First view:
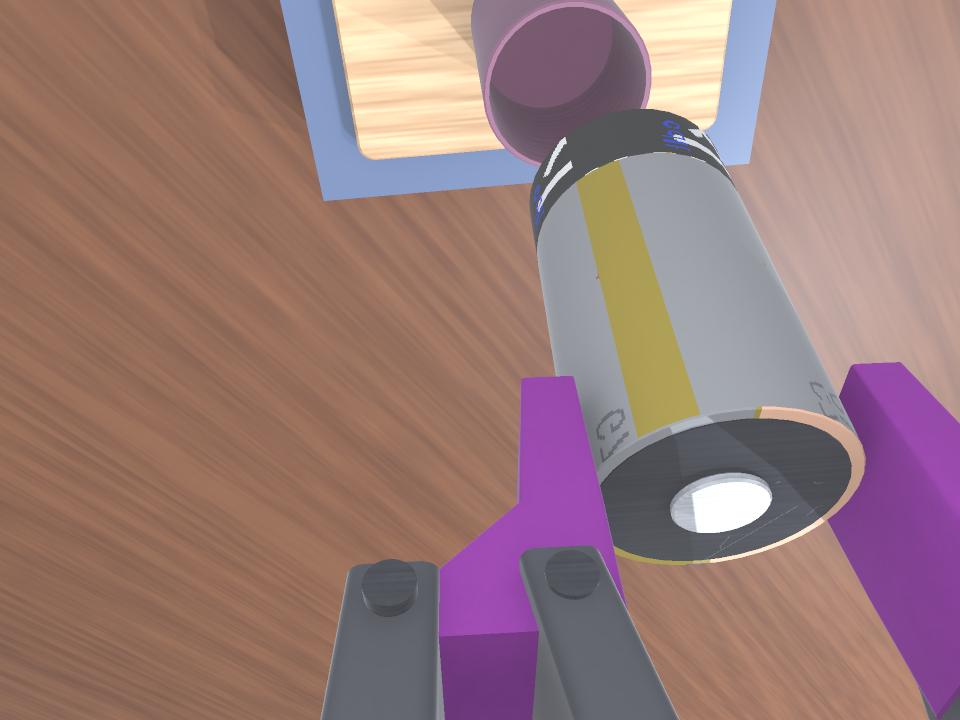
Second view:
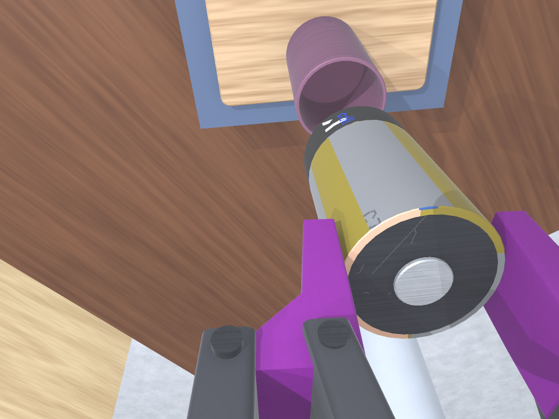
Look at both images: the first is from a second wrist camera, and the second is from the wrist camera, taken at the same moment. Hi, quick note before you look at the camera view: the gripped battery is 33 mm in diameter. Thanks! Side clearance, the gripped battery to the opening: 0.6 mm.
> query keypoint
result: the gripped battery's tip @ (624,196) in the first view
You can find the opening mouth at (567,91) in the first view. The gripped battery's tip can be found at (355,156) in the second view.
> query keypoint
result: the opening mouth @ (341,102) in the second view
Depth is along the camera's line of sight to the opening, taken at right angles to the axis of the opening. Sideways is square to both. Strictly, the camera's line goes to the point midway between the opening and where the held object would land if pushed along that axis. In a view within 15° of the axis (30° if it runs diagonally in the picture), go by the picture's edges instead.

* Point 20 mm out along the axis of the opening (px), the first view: (582,126)
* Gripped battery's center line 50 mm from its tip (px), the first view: (695,424)
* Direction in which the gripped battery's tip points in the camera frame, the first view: [-0.05, -0.73, 0.68]
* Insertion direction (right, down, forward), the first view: [-0.06, -0.62, 0.78]
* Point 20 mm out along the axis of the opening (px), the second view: (350,126)
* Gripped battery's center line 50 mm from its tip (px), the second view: (404,247)
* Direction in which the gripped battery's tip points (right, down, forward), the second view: [-0.06, -0.50, 0.86]
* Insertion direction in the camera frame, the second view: [-0.06, -0.62, 0.78]
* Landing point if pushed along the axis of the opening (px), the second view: (333,96)
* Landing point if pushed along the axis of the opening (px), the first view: (581,103)

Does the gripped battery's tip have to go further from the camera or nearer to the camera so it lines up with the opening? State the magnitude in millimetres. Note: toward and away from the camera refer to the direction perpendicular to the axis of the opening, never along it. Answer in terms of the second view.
Further, 3.8 mm

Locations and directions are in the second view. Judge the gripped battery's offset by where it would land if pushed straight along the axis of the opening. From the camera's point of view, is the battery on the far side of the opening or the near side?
The near side

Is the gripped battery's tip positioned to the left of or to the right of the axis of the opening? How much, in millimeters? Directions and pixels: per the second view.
Left, 2.0 mm

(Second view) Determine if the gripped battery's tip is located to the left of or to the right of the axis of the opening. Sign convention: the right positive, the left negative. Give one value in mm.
-2.0

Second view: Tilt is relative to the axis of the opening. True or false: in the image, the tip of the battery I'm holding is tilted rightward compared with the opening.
False

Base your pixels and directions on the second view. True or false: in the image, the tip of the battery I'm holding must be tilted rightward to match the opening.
True

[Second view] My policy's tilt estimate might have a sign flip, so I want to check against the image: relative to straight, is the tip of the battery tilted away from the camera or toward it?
The tip is tilted away from the camera.

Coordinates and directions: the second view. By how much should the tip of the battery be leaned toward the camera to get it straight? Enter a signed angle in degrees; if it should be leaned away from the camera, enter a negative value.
8°

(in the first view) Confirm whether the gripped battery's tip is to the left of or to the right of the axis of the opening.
Right

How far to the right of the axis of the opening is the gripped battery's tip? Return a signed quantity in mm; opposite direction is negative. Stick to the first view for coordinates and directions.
1.7
